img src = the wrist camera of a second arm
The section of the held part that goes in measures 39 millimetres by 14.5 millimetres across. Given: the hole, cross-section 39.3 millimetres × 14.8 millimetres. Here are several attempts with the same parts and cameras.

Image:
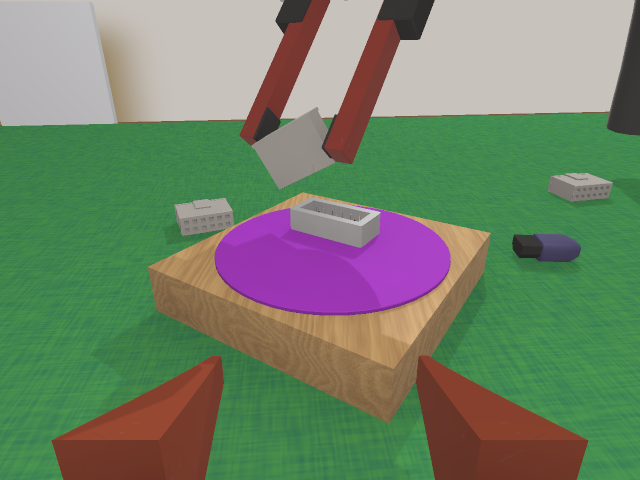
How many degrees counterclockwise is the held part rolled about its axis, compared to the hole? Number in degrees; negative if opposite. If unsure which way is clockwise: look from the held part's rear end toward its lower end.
15
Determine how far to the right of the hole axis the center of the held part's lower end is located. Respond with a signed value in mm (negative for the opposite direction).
-14.1
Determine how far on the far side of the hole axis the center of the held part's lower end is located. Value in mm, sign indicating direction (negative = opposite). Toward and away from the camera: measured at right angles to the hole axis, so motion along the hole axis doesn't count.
9.0
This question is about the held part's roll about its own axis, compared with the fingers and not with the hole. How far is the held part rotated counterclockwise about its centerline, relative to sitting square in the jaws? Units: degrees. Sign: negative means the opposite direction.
18
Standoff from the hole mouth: 20.0 mm

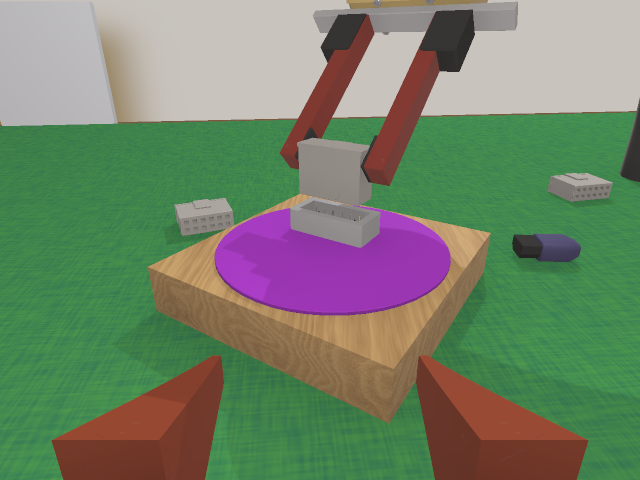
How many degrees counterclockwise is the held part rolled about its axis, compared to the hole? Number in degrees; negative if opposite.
0
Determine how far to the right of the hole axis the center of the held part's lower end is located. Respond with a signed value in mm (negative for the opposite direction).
0.0
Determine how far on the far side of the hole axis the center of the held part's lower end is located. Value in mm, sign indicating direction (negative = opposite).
0.0
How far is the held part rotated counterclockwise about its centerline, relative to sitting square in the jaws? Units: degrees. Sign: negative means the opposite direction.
0
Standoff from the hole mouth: 8.6 mm

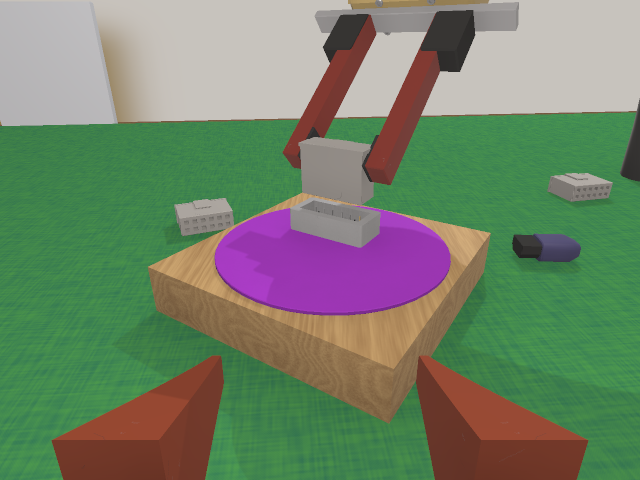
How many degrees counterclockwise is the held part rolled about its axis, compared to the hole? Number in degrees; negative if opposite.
0
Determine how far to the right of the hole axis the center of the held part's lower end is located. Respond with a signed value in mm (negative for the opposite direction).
1.4
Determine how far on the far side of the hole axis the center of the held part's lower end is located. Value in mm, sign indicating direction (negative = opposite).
2.1
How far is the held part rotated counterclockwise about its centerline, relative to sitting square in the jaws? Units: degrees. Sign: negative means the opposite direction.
0
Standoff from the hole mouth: 8.7 mm

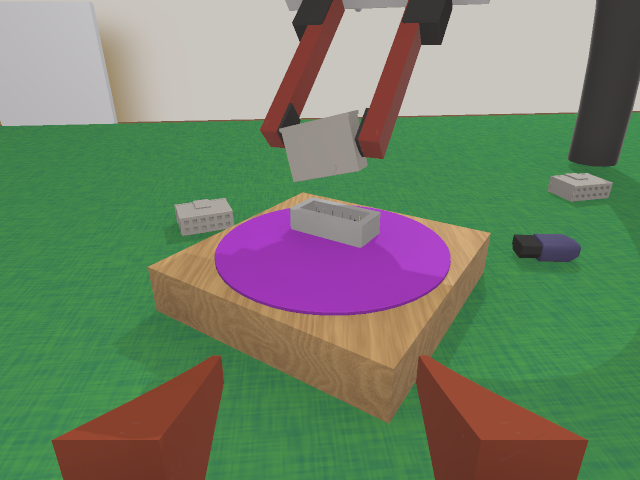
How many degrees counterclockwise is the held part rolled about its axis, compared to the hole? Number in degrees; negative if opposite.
11
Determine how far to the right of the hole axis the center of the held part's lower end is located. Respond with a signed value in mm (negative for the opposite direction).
-2.5
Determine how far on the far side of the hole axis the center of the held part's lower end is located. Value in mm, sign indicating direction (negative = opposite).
-4.5
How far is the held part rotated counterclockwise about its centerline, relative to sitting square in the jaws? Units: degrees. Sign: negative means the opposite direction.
3
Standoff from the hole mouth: 23.0 mm
